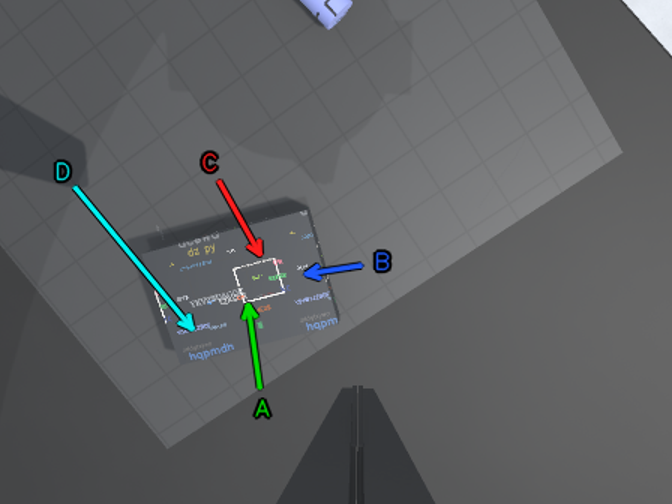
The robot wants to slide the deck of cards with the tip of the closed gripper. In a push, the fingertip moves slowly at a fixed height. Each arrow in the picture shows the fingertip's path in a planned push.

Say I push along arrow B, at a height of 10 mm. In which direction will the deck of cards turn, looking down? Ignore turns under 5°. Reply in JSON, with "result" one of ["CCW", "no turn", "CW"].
{"result": "no turn"}
